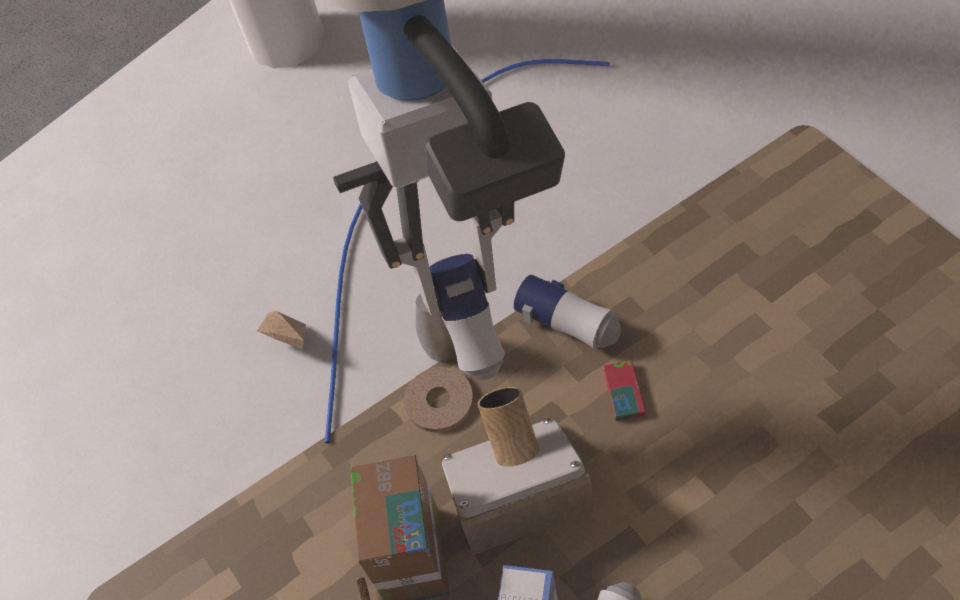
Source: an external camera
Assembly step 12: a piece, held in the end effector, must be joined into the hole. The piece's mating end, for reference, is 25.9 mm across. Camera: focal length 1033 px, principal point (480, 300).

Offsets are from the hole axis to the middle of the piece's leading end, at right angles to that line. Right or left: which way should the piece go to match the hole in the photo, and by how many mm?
Right, 3.4 mm

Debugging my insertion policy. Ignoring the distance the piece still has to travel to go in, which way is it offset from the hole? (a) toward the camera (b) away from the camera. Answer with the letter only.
a
